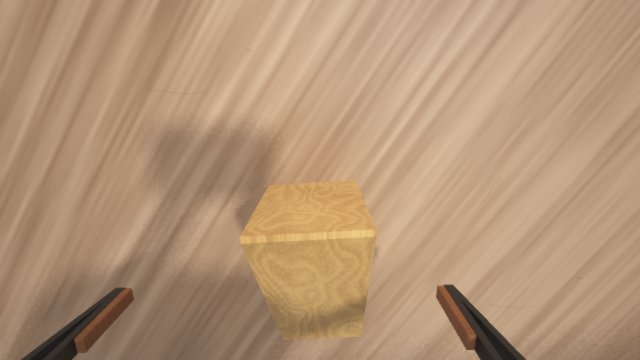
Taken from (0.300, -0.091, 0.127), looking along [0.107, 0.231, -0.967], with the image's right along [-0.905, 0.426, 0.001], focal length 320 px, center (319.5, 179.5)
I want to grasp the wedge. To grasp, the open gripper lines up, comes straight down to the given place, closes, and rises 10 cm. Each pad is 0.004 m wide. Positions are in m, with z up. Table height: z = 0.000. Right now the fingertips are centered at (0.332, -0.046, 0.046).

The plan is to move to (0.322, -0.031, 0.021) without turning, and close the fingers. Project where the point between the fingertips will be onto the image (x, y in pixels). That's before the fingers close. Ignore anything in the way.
(334, 272)

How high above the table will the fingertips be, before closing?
0.021 m

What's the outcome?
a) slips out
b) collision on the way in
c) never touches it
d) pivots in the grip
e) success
e

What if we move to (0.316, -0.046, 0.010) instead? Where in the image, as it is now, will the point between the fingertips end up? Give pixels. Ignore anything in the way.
(330, 221)

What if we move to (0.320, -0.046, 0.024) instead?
(322, 240)
